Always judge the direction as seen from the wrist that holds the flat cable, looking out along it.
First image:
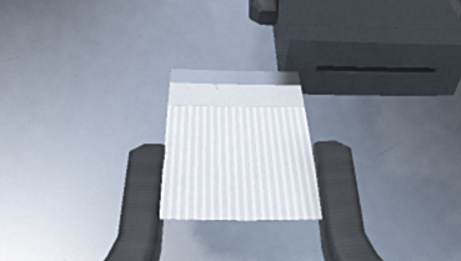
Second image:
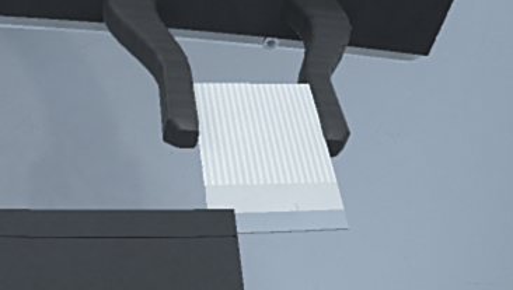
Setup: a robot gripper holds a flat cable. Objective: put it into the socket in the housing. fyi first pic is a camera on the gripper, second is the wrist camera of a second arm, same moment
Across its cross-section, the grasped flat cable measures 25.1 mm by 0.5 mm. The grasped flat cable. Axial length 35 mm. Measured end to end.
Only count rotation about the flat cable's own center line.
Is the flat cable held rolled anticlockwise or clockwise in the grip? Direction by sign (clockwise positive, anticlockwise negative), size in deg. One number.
4
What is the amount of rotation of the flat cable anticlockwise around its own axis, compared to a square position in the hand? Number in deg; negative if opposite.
-4
